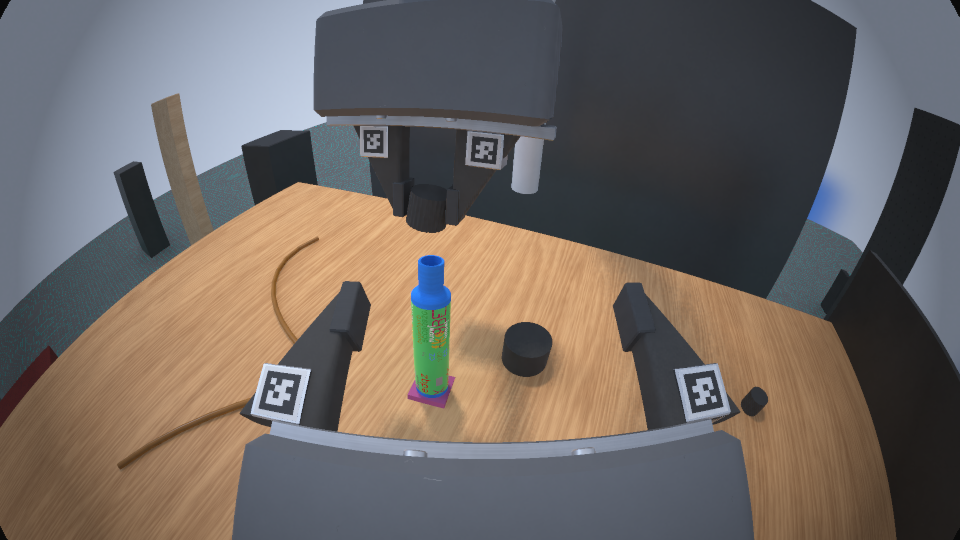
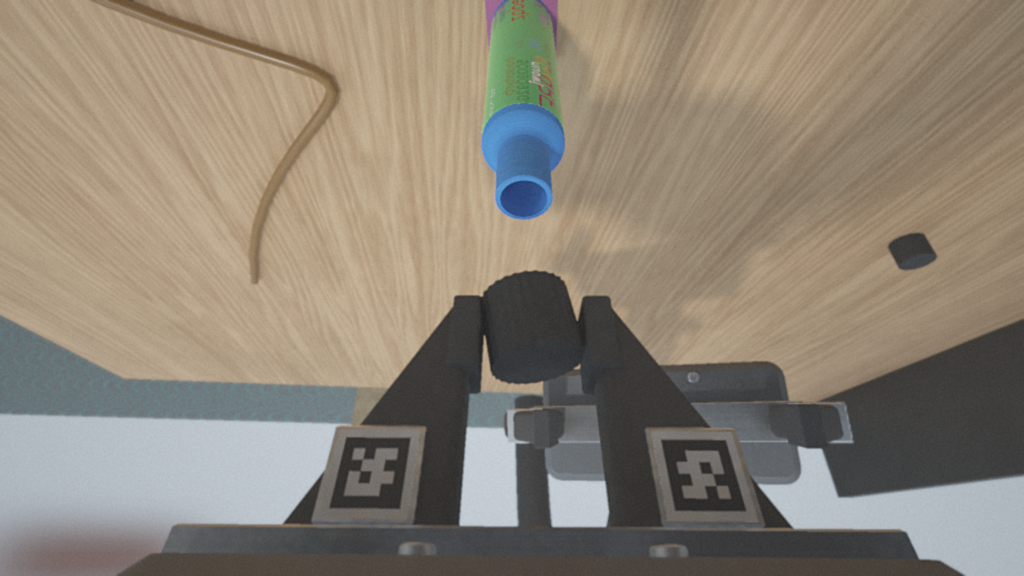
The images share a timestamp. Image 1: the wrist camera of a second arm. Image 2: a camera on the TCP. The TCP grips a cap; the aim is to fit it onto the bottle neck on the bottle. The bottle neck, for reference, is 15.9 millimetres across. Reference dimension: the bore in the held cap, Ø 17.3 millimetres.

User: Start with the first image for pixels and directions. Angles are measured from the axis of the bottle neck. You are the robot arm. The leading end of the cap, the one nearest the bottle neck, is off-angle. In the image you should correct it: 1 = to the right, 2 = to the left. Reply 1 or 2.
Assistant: 1
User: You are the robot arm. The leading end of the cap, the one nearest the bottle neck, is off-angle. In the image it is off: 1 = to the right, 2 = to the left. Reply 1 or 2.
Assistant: 2
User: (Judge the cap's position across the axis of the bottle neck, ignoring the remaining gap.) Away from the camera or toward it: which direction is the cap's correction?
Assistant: Away from the camera.
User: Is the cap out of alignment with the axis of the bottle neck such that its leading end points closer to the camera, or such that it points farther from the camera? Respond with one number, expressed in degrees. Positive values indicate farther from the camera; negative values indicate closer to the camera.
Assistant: 6
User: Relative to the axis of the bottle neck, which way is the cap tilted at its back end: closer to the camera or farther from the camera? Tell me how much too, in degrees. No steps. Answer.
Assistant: closer, 6°
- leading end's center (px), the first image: (425, 222)
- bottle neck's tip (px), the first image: (431, 260)
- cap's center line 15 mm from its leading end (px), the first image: (430, 197)
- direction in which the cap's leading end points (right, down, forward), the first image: [-0.24, 0.80, 0.55]
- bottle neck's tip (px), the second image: (523, 199)
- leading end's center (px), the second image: (523, 297)
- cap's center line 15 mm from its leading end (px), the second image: (535, 350)
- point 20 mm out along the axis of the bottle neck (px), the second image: (524, 253)
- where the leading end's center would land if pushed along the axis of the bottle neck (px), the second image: (523, 221)
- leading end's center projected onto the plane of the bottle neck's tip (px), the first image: (425, 266)
